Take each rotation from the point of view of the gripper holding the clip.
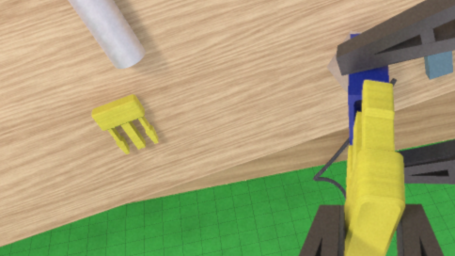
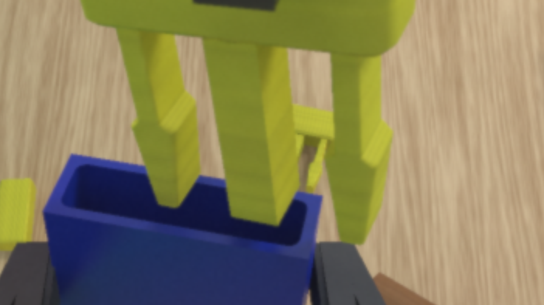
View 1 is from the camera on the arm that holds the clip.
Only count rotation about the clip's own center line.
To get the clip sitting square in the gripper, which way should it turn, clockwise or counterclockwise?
Counterclockwise
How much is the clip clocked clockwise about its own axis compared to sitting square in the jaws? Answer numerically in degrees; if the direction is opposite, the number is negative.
11
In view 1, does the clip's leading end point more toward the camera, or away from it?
Away
